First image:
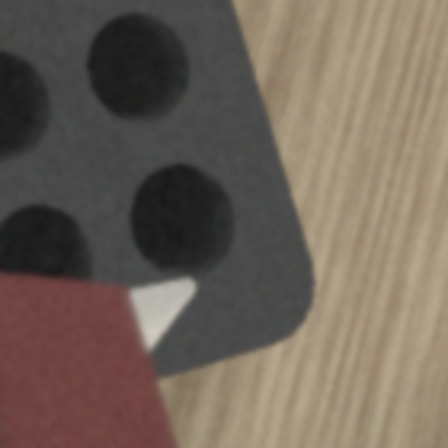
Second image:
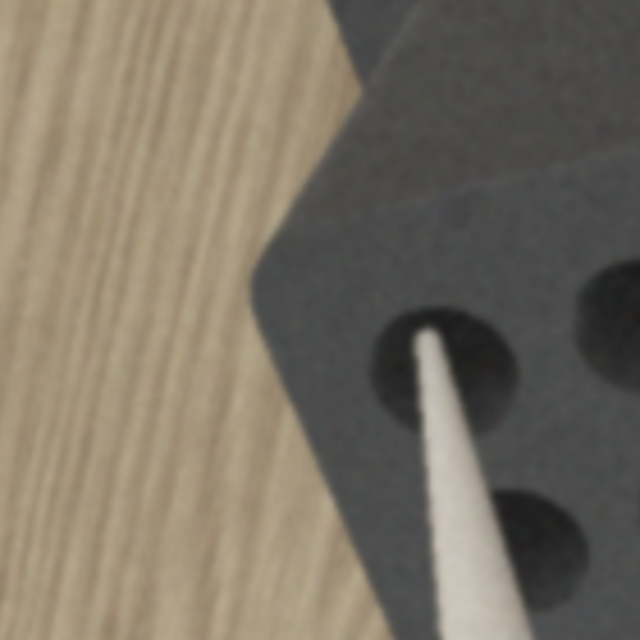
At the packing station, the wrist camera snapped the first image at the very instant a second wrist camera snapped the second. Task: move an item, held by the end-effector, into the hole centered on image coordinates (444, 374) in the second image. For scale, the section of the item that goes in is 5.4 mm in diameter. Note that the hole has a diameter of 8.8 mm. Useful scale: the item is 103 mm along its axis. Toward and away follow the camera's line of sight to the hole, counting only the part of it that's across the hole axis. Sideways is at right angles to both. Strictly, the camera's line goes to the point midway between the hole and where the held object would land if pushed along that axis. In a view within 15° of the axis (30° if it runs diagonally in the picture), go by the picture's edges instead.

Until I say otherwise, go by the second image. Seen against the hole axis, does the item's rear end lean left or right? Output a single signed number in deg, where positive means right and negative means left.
17

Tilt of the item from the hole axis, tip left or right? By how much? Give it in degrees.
17° left

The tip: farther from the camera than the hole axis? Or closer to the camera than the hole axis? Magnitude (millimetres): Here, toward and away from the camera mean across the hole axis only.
4.1 mm closer
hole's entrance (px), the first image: [182, 220]
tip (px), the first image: [188, 286]
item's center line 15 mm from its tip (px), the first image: [159, 305]
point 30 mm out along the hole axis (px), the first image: [257, 269]
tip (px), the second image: [428, 340]
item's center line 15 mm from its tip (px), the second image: [456, 486]
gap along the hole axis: 4.1 mm
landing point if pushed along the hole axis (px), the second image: [444, 306]
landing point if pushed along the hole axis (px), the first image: [180, 279]
